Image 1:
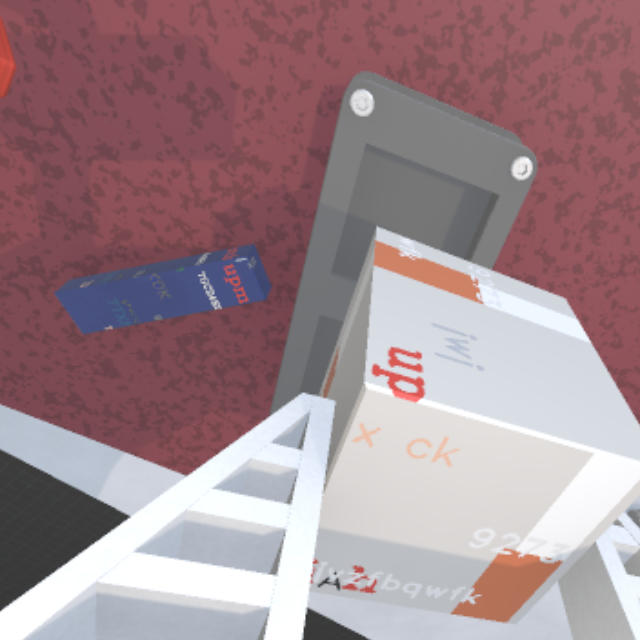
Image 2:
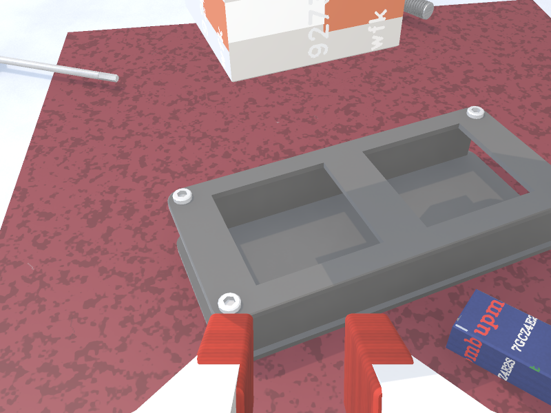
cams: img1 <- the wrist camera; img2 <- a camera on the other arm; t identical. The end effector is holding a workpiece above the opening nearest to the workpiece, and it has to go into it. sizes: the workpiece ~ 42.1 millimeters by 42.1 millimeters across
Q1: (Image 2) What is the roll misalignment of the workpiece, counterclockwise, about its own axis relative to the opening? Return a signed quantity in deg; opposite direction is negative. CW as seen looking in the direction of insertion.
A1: -1.9
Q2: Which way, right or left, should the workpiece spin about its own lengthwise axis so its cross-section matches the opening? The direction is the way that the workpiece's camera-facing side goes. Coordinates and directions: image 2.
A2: right
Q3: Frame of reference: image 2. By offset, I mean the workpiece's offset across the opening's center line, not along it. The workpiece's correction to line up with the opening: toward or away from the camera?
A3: Toward
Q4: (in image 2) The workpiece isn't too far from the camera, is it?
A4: Yes, it is.
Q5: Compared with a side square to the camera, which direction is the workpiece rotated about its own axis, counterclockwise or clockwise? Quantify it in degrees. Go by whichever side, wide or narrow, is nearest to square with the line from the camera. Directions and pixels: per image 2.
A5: 20.9° counterclockwise
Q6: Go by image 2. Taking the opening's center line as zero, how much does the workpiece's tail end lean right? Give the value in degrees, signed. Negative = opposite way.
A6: 0.0
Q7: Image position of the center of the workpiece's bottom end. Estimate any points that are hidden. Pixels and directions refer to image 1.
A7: (436, 346)
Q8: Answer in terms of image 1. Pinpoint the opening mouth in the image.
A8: (411, 236)
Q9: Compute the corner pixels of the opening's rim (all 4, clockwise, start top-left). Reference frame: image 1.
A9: (365, 142), (499, 195), (448, 312), (330, 275)
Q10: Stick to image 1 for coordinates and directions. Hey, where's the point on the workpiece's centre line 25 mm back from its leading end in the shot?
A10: (444, 418)
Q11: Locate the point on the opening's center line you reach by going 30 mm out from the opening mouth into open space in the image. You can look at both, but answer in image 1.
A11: (414, 275)
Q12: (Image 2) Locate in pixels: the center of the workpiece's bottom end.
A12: (285, 26)
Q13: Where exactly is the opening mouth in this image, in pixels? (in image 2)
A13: (293, 217)
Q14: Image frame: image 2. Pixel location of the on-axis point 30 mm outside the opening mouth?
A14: (293, 145)
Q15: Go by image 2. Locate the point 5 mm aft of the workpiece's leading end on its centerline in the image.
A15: (285, 7)
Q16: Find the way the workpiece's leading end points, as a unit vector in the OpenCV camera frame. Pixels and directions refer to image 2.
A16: [0.03, 0.72, 0.69]
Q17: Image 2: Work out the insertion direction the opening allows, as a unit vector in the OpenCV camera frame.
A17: [0.03, 0.72, 0.69]
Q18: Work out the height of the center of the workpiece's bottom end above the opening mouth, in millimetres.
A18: 66.0
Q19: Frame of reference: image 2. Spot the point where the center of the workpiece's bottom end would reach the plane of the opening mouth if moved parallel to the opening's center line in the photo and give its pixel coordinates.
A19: (288, 210)
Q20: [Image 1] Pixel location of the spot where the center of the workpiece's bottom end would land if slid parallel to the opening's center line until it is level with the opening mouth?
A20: (422, 239)
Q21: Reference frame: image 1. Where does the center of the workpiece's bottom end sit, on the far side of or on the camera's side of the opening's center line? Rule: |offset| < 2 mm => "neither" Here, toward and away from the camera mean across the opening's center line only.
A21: neither
